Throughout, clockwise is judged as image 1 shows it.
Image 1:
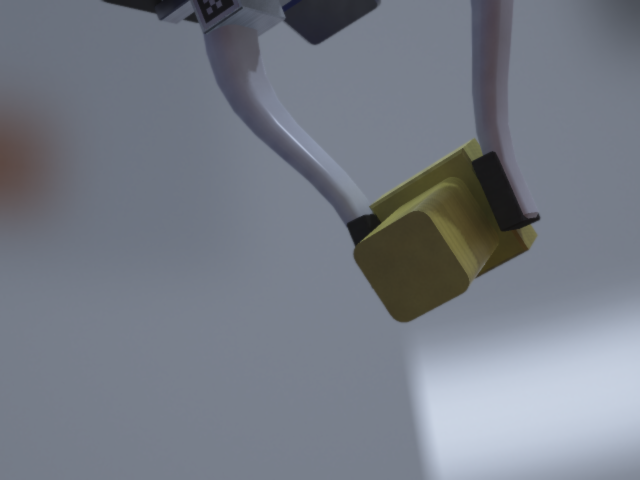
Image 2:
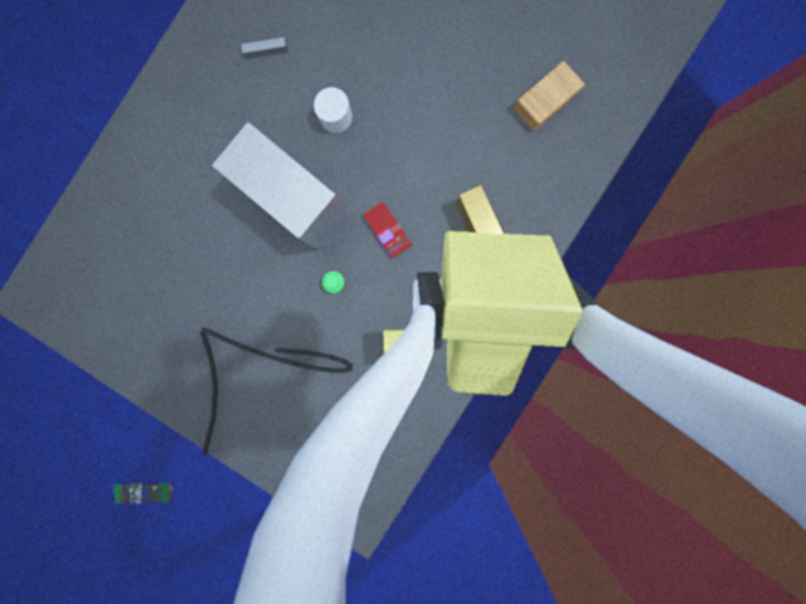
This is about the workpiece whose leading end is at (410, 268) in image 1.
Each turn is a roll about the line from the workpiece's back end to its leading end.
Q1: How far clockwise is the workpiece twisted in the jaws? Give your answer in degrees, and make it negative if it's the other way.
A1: -5
